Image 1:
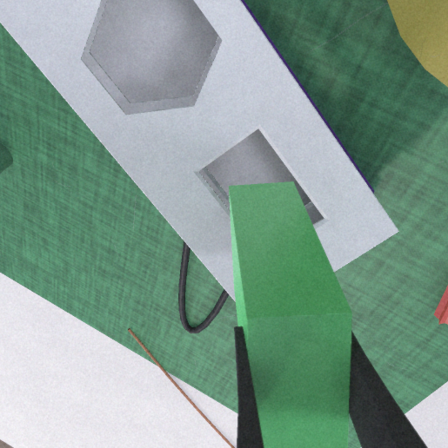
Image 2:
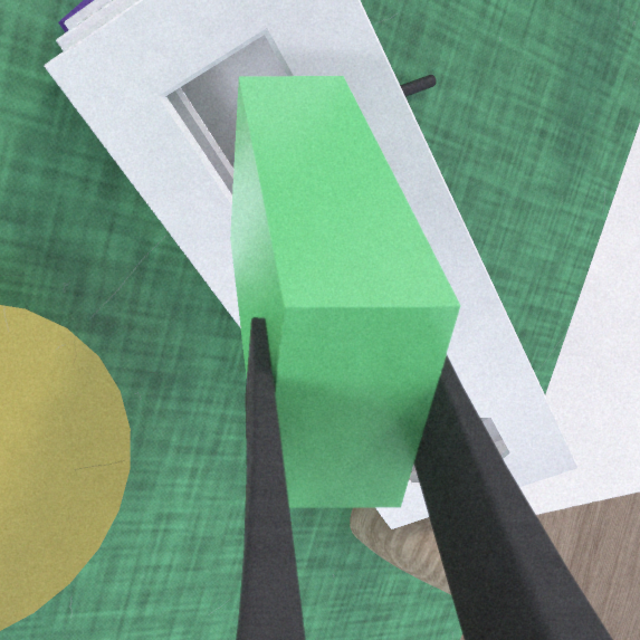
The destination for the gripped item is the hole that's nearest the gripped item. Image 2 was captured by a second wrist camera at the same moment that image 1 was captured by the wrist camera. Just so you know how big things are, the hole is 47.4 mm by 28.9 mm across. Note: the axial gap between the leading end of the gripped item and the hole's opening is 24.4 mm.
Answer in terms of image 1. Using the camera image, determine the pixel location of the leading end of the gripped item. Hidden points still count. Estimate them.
[262, 236]

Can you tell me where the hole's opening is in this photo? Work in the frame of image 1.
[262, 196]

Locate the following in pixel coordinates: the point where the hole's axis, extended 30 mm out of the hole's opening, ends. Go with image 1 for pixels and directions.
[273, 226]

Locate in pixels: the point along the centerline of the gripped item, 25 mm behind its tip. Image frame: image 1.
[270, 269]

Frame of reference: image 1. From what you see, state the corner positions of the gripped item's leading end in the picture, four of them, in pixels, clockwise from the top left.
[228, 185], [293, 181], [294, 284], [233, 287]

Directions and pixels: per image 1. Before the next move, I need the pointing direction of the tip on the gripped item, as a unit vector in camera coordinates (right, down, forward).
[0.03, -0.37, 0.93]

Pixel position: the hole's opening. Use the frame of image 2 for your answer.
[259, 142]

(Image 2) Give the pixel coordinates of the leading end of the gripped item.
[282, 163]

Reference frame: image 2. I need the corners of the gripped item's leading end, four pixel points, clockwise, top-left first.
[238, 76], [343, 75], [320, 238], [230, 238]

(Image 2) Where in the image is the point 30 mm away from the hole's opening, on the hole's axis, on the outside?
[268, 197]

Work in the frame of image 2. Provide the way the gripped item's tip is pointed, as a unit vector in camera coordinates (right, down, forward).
[0.01, -0.62, 0.79]

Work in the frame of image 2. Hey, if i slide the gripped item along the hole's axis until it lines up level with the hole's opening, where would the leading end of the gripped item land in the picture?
[274, 120]

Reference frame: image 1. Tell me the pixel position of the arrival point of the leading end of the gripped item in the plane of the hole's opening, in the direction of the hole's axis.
[254, 210]

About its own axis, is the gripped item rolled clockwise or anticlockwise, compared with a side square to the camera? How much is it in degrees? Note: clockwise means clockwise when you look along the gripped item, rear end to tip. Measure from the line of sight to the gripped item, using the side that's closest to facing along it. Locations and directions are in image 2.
18.2 deg clockwise

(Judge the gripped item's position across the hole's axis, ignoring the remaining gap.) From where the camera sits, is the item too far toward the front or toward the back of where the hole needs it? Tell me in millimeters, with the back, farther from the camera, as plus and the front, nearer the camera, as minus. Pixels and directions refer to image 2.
-5.1 mm

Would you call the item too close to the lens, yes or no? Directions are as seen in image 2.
Yes

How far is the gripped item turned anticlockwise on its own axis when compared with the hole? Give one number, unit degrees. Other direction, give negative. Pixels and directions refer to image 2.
-32.7

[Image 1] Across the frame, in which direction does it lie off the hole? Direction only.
left

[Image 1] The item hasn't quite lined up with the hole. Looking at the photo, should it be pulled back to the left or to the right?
It should be pulled back to the right.
